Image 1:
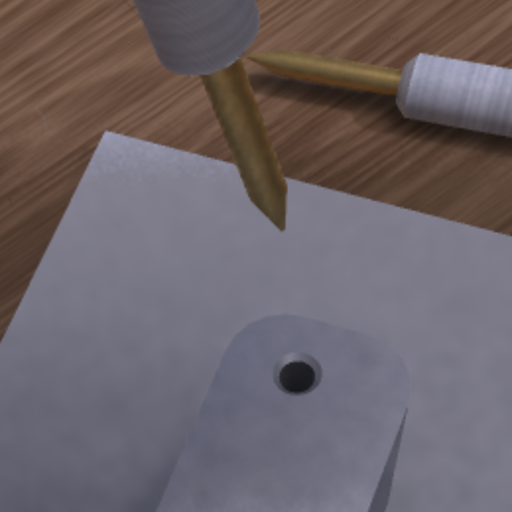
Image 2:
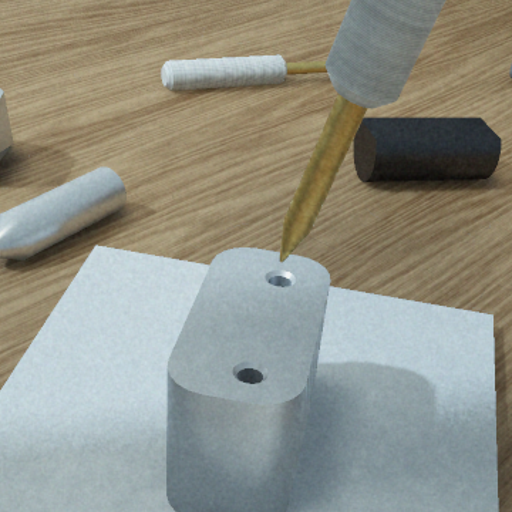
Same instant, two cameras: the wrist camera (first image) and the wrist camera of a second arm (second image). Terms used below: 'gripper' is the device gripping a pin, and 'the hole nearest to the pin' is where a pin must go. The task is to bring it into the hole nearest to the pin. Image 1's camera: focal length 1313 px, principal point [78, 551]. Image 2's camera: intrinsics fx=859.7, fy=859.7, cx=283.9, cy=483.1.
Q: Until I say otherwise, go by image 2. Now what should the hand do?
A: Tilt the pin's top 16 degrees left and 2 degrees away from the camera, pivoting on its bottom. Shift the pin 0.33 cm left and 0.46 cm away from the camera. Then slide it straight in.
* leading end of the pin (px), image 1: [282, 229]
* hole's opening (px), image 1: [297, 373]
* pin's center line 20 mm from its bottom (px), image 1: [237, 110]
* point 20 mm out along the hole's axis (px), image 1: [300, 294]
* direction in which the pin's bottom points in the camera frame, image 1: [0.37, 0.45, 0.81]
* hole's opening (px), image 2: [250, 372]
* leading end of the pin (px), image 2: [281, 261]
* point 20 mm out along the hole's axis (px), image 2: [259, 278]
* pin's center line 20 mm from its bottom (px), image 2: [330, 150]
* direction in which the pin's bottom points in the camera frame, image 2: [-0.36, 0.63, 0.69]
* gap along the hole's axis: 2.64 cm
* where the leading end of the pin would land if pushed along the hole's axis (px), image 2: [267, 389]
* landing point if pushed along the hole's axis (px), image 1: [281, 340]

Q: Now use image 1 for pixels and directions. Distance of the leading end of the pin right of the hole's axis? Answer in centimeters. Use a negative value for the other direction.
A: -0.23

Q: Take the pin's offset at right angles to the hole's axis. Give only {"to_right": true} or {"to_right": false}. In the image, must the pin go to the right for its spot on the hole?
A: {"to_right": true}
